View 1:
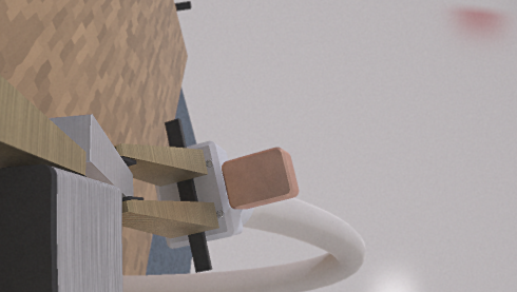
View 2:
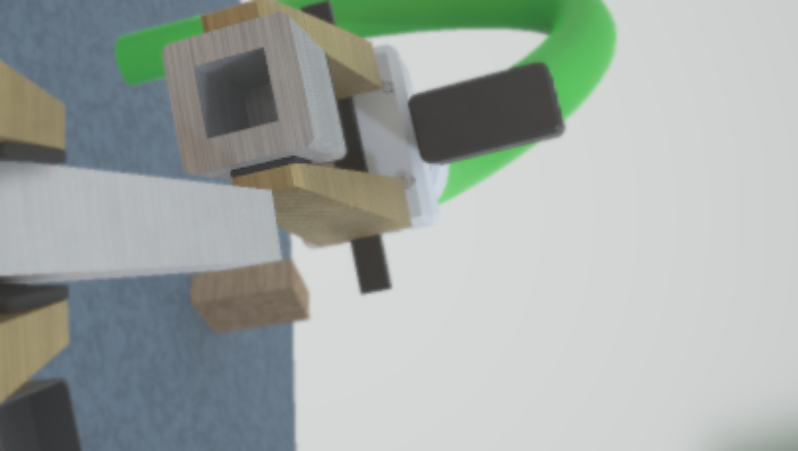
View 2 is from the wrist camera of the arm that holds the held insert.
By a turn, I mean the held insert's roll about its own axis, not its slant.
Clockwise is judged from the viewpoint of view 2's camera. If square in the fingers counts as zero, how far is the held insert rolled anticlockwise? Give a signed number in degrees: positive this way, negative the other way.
10
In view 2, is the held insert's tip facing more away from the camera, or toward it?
Away
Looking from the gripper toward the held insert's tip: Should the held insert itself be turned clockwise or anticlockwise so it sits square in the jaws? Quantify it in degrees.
10 degrees clockwise
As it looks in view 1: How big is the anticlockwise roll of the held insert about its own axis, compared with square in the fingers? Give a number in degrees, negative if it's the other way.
-10
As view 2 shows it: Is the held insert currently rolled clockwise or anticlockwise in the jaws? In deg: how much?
10 degrees anticlockwise
